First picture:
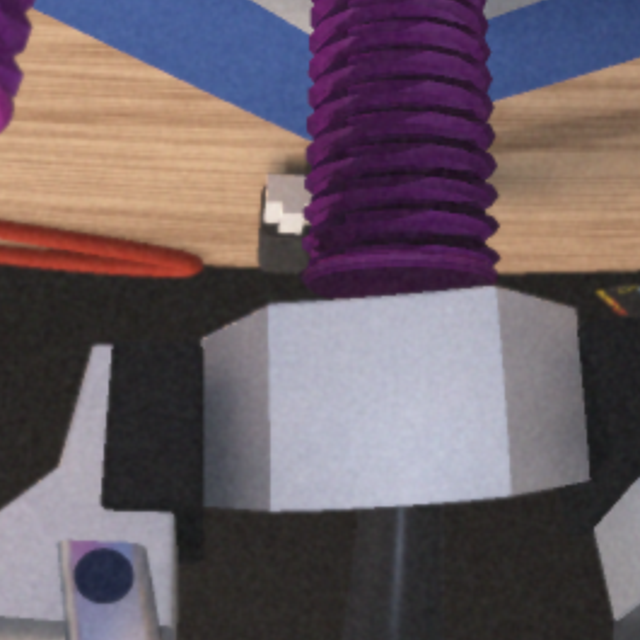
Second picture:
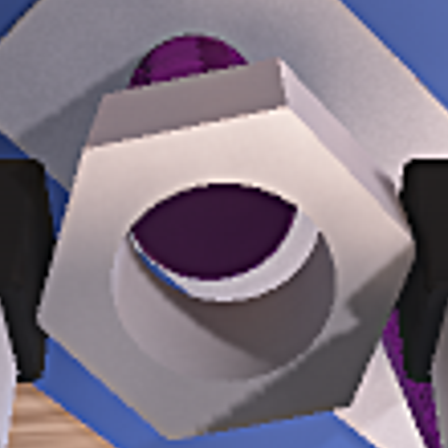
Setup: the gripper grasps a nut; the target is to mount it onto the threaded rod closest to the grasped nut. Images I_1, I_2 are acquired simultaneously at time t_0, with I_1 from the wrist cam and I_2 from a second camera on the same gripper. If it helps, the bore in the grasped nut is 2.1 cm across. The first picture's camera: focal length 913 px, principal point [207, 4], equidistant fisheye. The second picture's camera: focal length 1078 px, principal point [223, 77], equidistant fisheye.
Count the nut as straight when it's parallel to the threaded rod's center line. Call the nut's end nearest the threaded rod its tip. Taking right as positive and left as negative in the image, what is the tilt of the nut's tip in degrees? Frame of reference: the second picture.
4°

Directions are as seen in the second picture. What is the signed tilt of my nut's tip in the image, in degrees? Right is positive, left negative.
4°

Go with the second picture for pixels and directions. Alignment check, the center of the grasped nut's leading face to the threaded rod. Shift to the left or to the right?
Left

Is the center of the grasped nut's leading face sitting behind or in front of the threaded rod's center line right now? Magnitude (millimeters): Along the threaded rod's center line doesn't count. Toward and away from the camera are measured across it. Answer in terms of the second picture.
In front, 0.3 mm

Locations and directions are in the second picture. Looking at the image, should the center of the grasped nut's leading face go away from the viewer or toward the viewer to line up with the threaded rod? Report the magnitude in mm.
Away, 0.3 mm
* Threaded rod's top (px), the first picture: [400, 287]
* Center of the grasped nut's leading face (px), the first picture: [387, 326]
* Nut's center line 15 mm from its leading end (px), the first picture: [394, 479]
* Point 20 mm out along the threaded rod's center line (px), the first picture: [393, 492]
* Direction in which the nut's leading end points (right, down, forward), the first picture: [0.00, -0.87, 0.50]
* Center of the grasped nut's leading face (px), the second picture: [224, 214]
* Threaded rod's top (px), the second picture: [212, 205]
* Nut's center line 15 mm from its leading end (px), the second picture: [224, 277]
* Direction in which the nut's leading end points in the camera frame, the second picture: [0.00, -0.28, 0.96]
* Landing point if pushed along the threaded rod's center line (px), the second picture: [221, 201]
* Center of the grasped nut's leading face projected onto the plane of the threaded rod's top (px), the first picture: [388, 288]
